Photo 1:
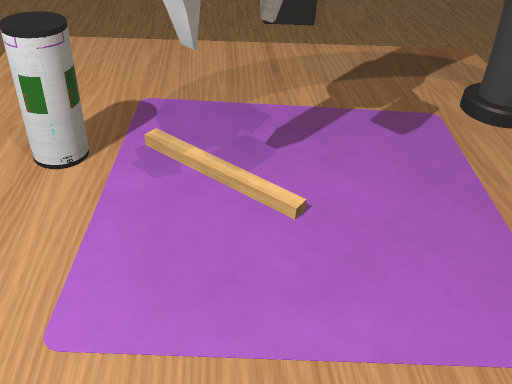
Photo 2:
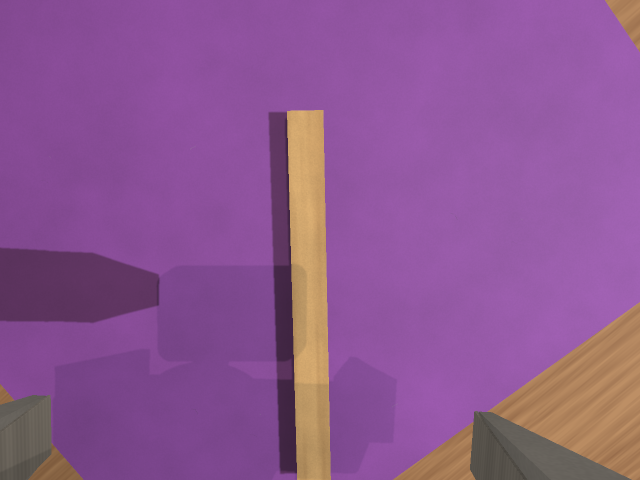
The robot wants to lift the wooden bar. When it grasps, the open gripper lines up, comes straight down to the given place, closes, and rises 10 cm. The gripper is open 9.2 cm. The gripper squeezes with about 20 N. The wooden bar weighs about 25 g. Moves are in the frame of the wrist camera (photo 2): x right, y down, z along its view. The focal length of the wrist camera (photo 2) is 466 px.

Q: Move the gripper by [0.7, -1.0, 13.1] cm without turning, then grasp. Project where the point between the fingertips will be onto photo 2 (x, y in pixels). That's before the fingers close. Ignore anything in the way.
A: [309, 305]

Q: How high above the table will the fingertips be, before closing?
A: 1.0 cm

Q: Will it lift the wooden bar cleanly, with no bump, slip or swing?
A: Yes.

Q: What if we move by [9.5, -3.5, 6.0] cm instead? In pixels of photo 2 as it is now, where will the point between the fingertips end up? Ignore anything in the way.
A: [557, 260]

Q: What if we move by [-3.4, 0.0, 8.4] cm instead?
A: [202, 345]
